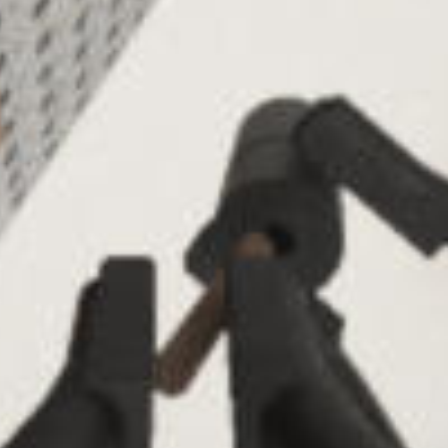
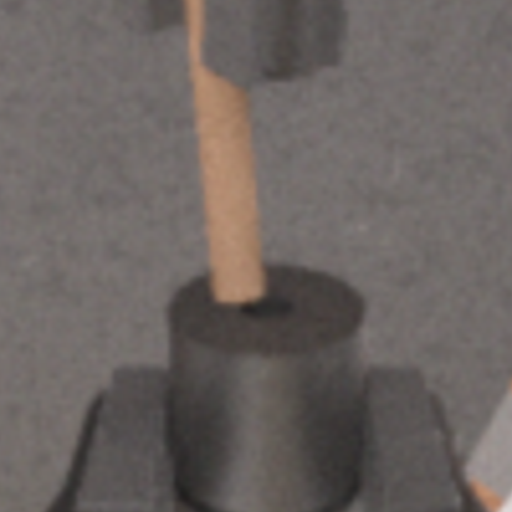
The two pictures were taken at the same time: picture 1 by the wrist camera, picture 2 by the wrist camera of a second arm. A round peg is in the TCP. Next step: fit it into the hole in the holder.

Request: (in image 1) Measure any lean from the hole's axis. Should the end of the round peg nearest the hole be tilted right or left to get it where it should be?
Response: left
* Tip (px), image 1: (255, 249)
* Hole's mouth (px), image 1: (276, 241)
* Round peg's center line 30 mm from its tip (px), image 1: (192, 342)
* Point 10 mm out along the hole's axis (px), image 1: (273, 272)
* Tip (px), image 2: (239, 293)
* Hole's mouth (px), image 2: (266, 306)
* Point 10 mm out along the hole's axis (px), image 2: (266, 208)
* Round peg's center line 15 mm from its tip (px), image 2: (224, 138)
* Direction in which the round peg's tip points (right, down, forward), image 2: [0.09, 0.97, 0.24]
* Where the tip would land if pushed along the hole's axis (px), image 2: (239, 299)
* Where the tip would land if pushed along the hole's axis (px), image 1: (255, 247)
